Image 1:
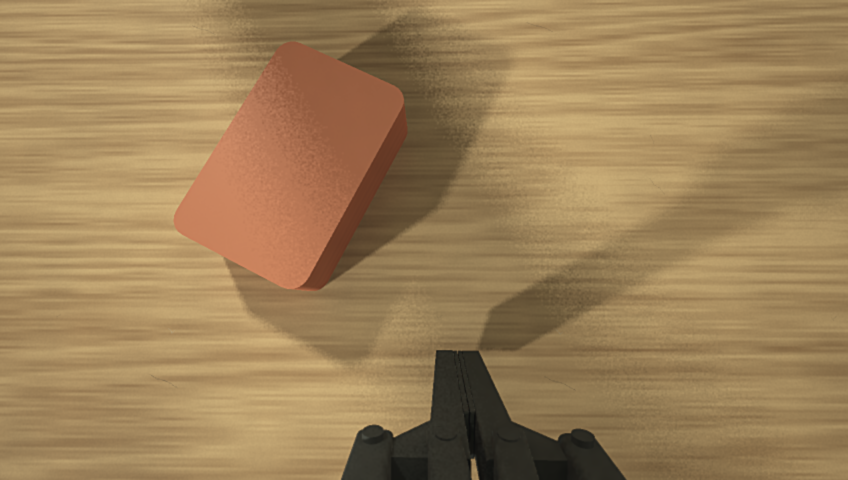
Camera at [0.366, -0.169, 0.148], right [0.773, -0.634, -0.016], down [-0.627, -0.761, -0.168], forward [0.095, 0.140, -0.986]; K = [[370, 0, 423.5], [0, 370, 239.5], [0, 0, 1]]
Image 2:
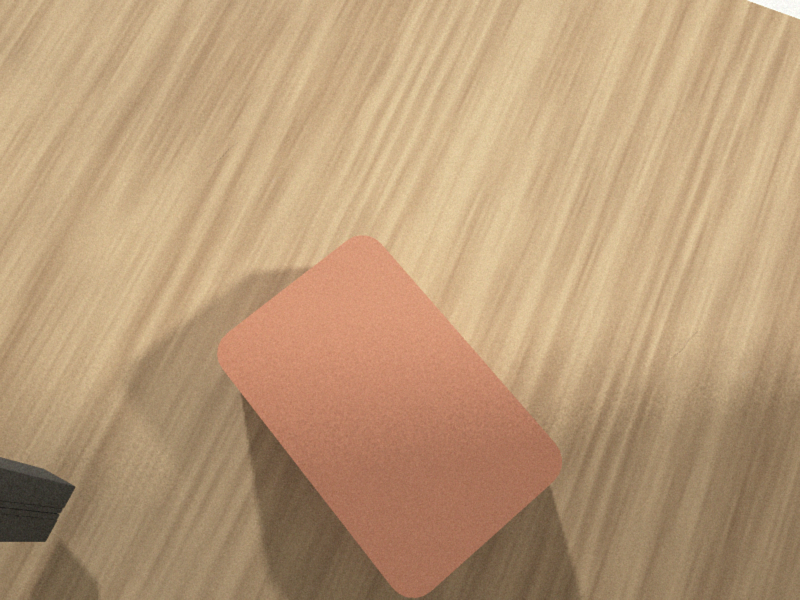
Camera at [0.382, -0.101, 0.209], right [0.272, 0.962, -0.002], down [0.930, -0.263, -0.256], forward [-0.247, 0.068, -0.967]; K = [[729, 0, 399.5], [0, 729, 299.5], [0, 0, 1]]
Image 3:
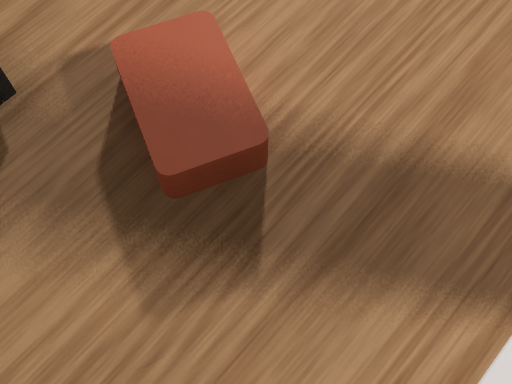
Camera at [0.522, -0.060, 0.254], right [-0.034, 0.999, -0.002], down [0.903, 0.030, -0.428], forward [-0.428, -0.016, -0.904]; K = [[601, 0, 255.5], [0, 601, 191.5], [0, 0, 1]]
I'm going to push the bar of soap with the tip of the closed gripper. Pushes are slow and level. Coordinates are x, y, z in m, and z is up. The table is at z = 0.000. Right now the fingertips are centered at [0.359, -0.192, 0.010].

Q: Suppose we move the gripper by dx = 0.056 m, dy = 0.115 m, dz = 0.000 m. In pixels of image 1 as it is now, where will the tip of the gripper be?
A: [380, 54]

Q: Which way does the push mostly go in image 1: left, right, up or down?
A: up

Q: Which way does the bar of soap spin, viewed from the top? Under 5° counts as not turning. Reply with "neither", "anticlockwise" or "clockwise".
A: anticlockwise

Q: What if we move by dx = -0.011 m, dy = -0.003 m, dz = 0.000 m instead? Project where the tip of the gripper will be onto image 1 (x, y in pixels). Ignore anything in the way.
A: [438, 395]

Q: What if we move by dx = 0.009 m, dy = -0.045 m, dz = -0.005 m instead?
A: [557, 451]
